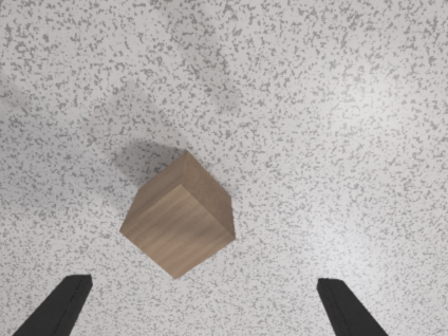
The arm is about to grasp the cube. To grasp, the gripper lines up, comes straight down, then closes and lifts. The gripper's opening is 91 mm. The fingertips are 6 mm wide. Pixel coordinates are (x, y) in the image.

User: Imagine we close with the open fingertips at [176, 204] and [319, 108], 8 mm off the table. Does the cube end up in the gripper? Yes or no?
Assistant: No
